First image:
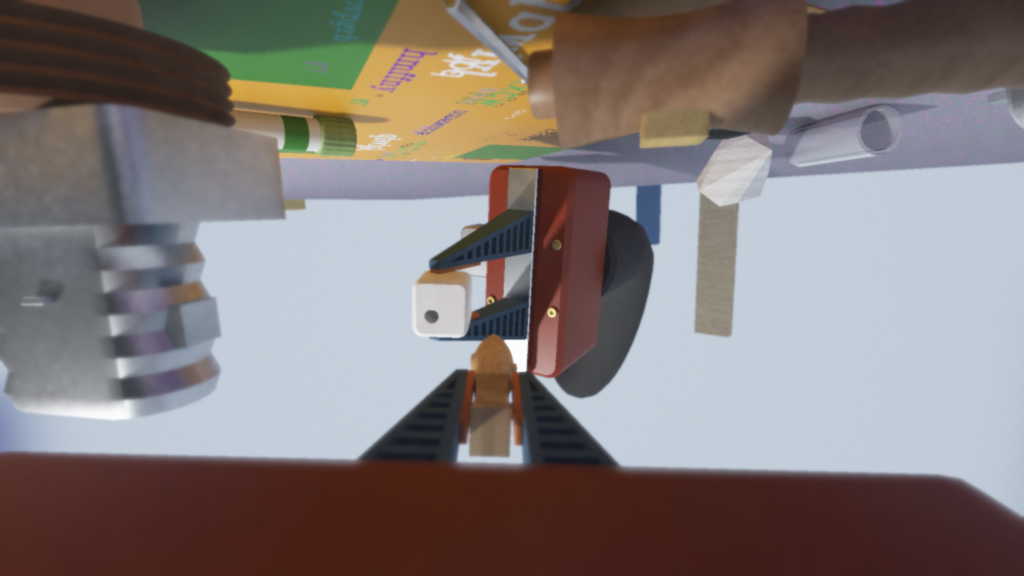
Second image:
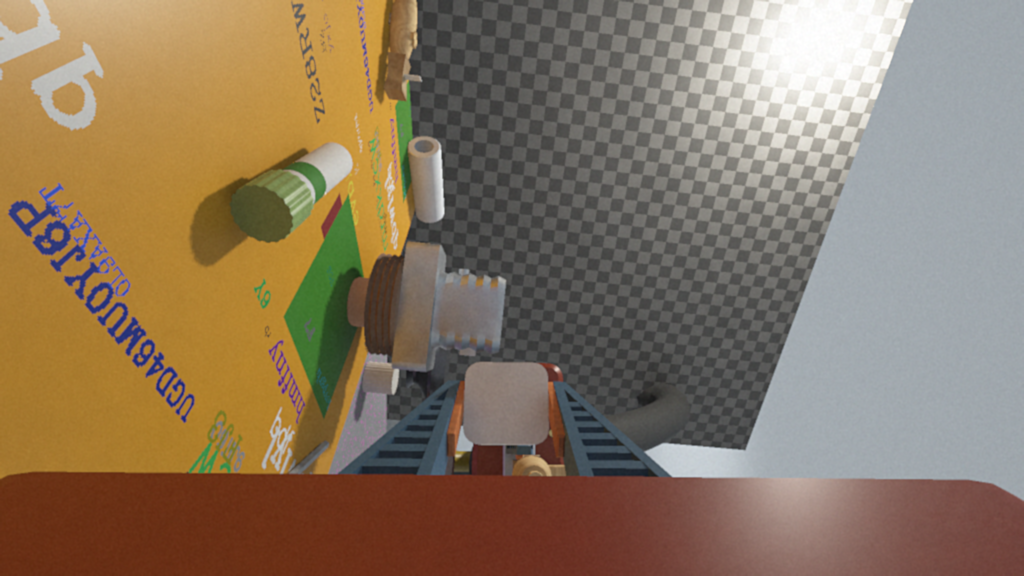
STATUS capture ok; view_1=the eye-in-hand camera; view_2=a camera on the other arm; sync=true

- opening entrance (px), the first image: [431, 316]
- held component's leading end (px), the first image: [494, 340]
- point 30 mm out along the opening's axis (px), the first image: [416, 345]
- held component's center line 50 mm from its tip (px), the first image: [491, 411]
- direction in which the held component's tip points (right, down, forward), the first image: [-0.02, -0.22, 0.97]
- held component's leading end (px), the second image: [535, 480]
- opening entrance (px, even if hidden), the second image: [514, 398]
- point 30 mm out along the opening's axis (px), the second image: [513, 407]
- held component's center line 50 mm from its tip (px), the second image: [527, 472]
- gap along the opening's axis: 6.1 mm
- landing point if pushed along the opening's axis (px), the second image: [537, 481]
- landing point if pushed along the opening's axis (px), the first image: [494, 335]
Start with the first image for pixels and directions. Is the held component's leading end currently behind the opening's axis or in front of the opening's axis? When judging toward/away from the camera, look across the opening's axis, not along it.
behind
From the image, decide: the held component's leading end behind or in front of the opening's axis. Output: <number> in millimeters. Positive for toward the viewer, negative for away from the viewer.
-1.1
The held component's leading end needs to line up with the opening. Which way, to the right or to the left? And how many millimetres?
left, 23.2 mm
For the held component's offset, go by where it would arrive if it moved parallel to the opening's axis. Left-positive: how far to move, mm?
23.2 mm
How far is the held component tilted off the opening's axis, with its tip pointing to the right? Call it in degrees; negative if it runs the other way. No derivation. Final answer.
0
